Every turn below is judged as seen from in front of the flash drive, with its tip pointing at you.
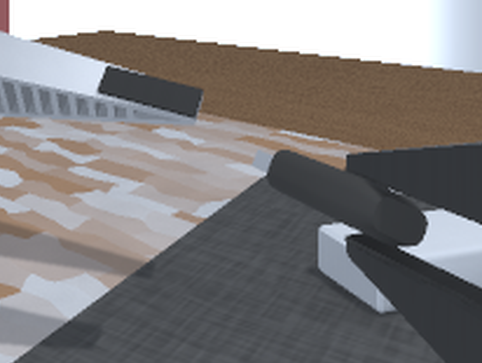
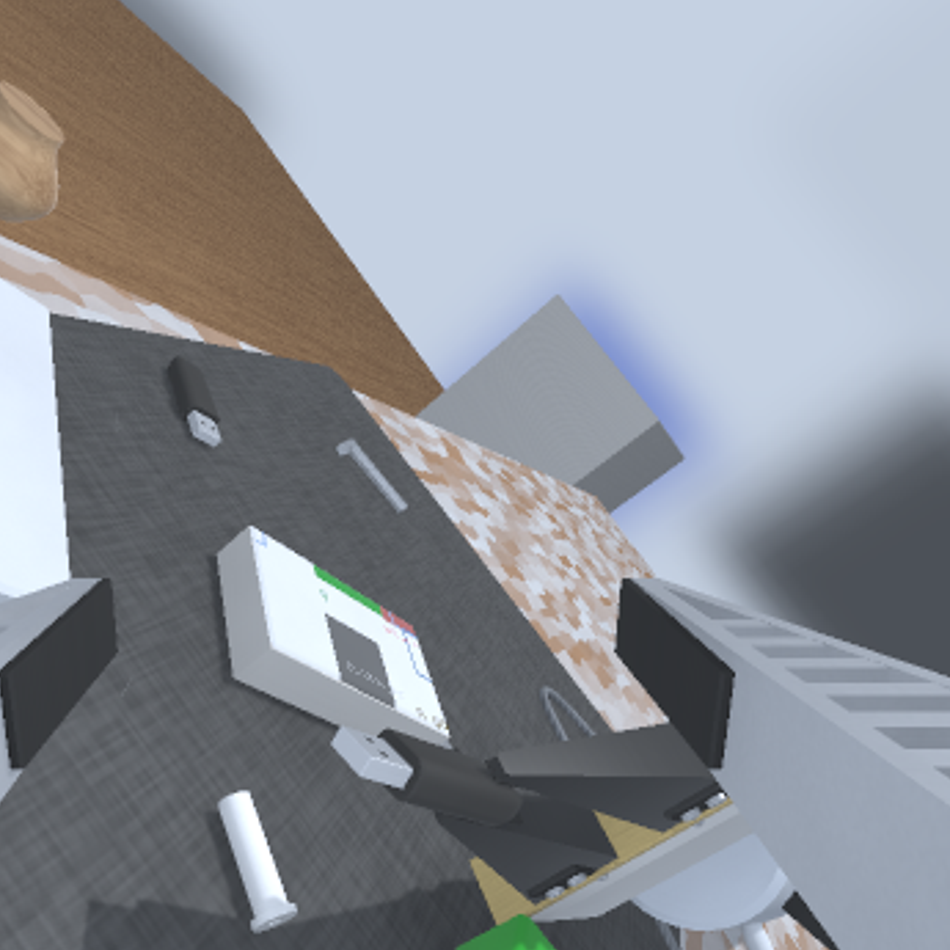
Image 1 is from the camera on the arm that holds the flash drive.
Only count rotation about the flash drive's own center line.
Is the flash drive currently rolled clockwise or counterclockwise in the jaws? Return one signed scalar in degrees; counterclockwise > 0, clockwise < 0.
26
